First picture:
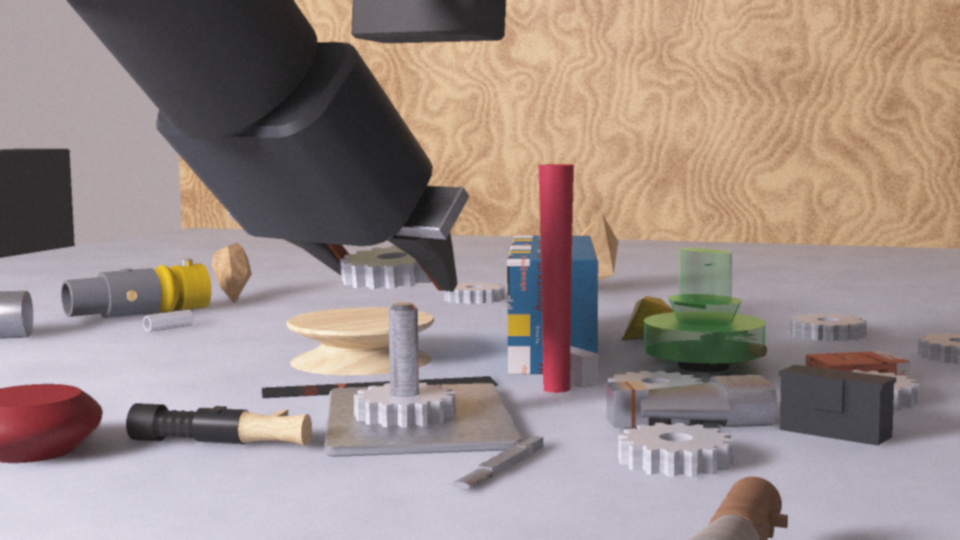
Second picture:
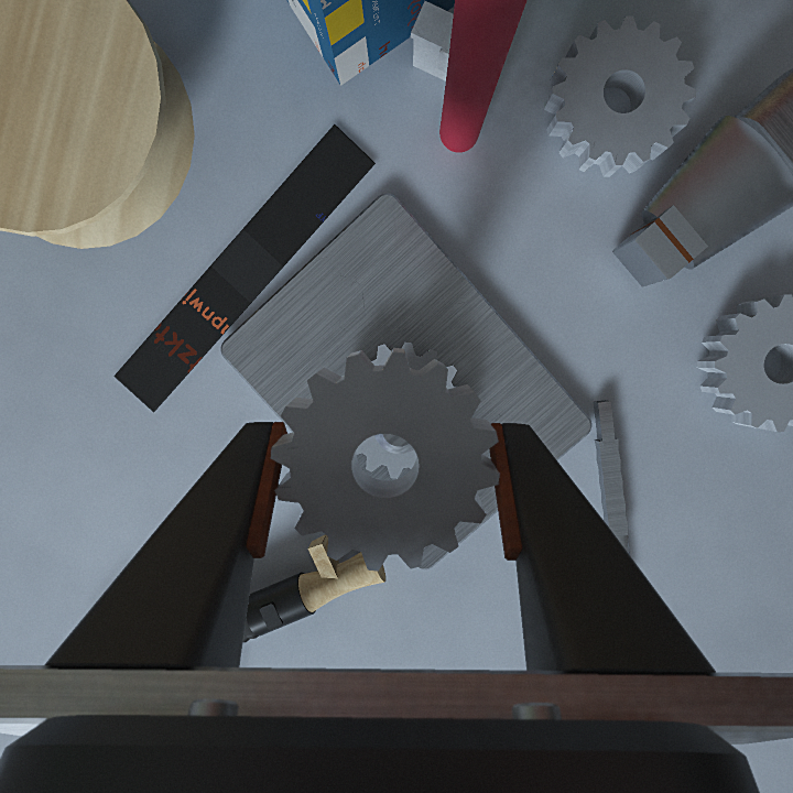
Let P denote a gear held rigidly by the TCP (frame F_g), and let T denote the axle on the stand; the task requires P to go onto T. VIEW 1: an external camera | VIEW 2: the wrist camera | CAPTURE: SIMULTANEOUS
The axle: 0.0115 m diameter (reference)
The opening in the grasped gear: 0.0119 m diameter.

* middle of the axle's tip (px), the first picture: (403, 303)
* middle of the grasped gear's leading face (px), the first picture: (393, 276)
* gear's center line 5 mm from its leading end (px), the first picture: (392, 264)
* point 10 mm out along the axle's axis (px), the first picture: (402, 278)
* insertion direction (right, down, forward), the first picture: [0.01, 0.99, 0.13]
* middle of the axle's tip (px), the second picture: (399, 429)
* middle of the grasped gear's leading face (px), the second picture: (386, 451)
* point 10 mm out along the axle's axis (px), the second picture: (398, 437)
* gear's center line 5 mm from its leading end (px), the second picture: (385, 459)
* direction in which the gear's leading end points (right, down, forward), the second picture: [0.01, -0.18, 0.98]
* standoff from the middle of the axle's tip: 11 mm
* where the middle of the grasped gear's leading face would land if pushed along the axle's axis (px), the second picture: (388, 442)
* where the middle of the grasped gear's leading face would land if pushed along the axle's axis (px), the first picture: (394, 304)
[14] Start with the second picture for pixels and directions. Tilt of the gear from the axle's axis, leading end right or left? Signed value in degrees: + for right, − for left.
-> -1
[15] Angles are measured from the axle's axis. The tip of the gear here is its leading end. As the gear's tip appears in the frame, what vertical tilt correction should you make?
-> Tip tilted down
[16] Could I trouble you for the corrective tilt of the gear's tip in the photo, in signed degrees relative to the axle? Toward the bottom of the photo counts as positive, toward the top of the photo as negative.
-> +6°
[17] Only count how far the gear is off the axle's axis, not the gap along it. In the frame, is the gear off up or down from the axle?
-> down
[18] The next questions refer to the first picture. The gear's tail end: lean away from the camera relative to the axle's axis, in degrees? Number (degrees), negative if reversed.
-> -5
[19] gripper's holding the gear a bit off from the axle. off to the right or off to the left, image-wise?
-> to the left
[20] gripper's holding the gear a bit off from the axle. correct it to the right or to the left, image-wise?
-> to the right
